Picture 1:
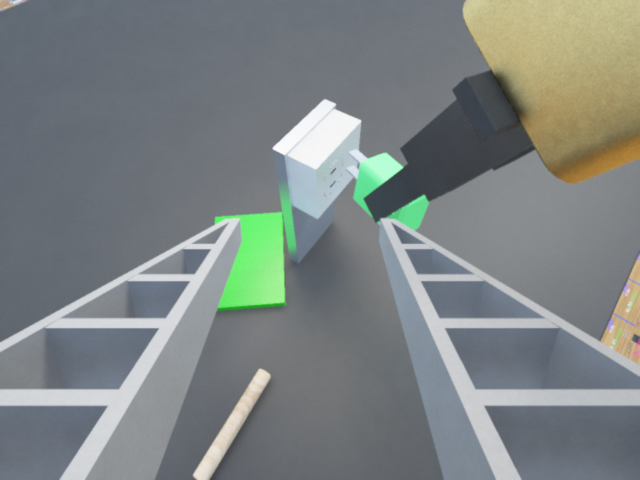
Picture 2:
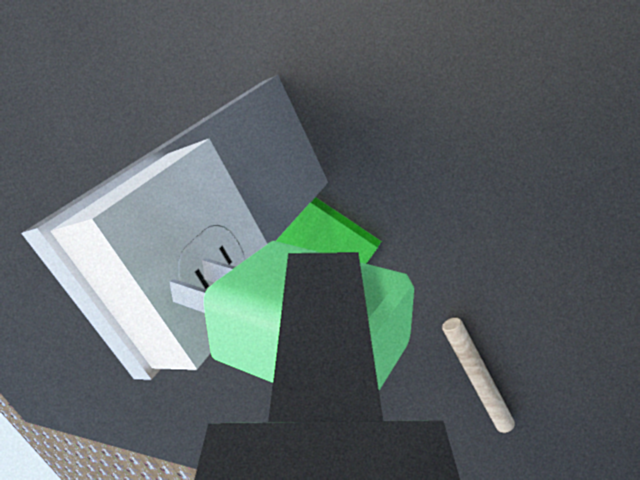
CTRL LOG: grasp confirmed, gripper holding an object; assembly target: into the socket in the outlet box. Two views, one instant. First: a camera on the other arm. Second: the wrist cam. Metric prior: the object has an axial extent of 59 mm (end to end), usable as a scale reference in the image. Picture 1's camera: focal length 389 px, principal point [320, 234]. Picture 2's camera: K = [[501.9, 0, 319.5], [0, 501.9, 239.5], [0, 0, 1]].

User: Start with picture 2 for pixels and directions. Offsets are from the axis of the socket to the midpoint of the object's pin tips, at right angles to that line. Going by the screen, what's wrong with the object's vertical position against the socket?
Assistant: It's low
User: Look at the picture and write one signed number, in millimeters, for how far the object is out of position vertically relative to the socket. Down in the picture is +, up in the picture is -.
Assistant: +2.4 mm
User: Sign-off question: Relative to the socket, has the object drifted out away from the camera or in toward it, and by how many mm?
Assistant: In toward the camera, 17.6 mm
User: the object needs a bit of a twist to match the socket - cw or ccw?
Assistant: ccw
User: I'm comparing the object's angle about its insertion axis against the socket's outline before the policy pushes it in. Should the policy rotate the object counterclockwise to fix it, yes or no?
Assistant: Yes.
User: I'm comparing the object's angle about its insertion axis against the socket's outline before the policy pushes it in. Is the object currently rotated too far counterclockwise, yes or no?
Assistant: No.
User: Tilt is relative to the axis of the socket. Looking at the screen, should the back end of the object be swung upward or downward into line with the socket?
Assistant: upward
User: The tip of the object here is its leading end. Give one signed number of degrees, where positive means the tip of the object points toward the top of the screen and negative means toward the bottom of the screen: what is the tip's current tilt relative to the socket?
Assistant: 19.9
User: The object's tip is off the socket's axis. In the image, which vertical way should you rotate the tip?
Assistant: Down
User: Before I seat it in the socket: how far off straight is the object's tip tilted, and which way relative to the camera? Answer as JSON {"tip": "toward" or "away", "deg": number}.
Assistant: {"tip": "toward", "deg": 8.5}
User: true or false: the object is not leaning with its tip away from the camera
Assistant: true
